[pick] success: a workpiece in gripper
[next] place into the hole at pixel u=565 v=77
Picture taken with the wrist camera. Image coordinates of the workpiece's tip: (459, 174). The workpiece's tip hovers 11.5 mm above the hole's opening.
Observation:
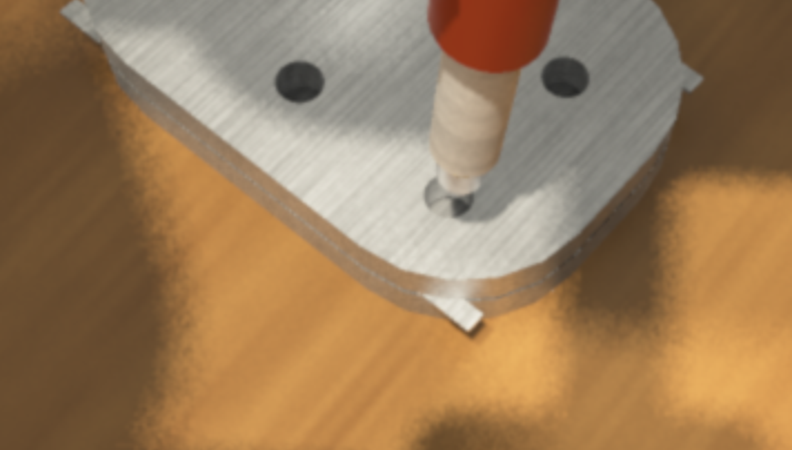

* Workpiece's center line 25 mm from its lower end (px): (487, 29)
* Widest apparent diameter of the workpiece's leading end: 49 px
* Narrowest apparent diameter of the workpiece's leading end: 42 px
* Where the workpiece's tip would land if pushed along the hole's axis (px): (458, 226)
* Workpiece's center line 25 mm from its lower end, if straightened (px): (462, 23)

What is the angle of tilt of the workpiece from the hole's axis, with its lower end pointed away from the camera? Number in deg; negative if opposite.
1

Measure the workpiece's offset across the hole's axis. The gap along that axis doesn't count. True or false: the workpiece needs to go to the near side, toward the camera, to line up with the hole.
False

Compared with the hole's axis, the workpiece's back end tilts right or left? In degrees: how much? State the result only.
Right, 6 degrees

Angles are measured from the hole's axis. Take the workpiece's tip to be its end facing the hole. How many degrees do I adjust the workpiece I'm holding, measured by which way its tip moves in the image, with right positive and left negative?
6°

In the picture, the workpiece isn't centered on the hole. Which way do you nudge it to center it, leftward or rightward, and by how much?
Rightward, 11.9 mm

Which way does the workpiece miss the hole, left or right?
left
